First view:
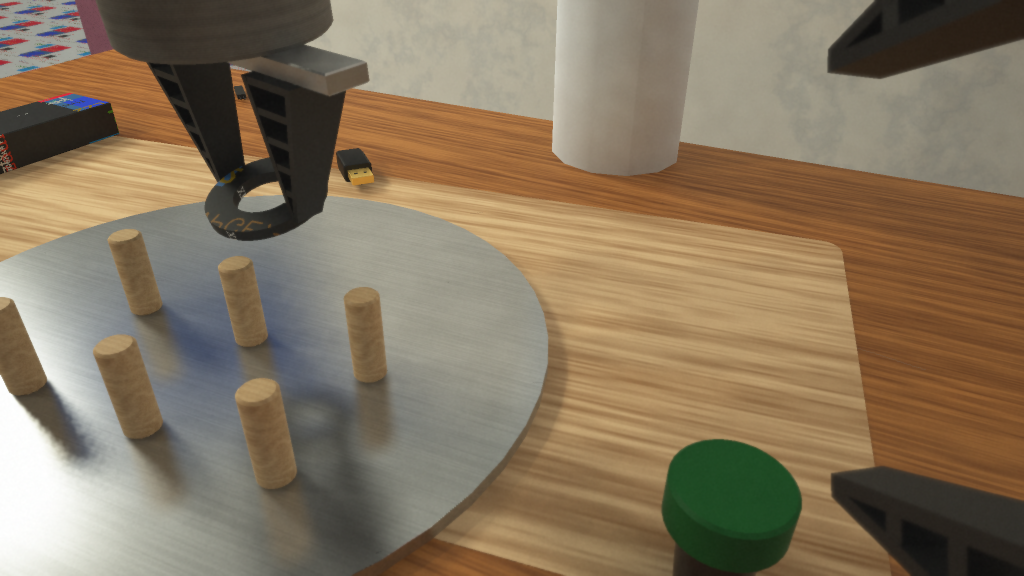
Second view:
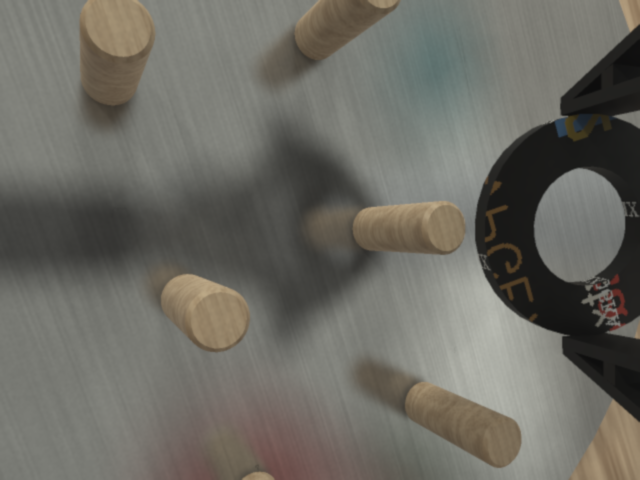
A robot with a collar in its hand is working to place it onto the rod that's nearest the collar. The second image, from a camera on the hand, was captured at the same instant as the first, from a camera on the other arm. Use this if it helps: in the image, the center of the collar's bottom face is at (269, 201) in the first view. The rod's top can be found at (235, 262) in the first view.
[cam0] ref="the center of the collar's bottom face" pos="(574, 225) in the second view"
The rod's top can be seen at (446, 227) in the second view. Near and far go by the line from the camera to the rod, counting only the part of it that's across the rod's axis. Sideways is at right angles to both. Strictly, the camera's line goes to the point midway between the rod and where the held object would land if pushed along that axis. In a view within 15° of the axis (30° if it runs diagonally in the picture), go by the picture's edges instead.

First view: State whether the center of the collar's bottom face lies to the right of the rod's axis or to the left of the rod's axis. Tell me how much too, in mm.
15.4 mm right
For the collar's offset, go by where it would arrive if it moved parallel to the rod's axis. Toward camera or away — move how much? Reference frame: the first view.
8.3 mm toward the camera.
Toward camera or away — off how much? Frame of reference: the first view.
8.3 mm away from the camera.
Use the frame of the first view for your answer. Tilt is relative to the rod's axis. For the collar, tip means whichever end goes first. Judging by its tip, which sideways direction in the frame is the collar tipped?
Right
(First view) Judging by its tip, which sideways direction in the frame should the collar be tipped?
Left
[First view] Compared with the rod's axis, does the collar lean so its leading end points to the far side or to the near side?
Far side
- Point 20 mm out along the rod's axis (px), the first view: (223, 211)
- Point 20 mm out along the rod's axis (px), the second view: (516, 226)
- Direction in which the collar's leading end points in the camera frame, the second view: [-0.16, -0.07, 0.98]
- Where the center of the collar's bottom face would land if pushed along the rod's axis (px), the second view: (509, 226)
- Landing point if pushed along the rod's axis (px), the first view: (277, 244)
